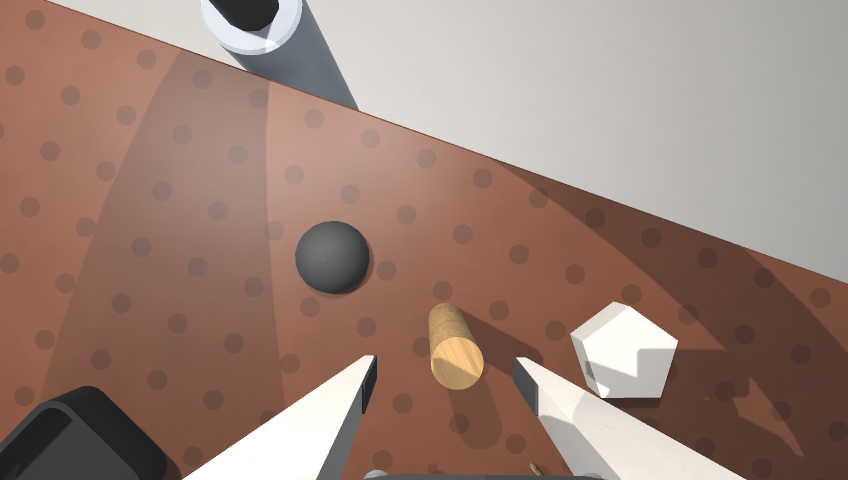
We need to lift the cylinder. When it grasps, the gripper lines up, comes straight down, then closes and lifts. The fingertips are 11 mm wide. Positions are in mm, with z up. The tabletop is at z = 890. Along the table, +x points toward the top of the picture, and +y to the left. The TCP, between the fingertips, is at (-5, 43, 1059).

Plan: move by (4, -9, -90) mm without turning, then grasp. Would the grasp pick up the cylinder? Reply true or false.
false

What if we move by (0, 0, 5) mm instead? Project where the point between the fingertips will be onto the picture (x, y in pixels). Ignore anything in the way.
(445, 371)

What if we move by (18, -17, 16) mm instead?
(489, 337)

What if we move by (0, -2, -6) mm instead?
(447, 363)

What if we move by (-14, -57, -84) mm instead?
(521, 345)
